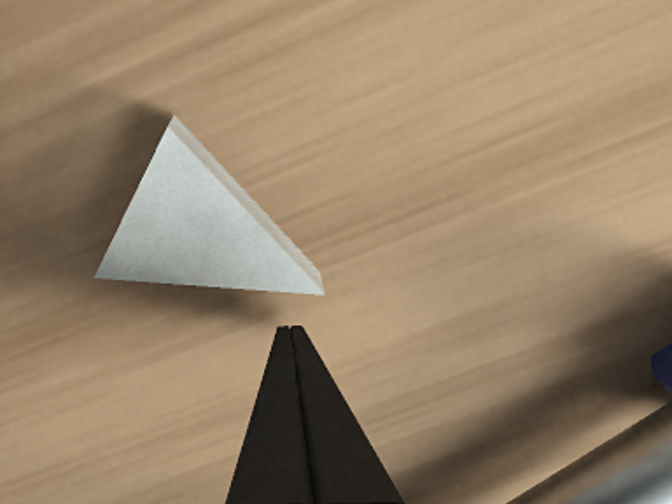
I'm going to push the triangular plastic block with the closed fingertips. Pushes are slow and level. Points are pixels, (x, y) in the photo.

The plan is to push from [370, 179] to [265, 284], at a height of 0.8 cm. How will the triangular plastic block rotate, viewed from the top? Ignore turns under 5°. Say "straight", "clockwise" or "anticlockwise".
clockwise
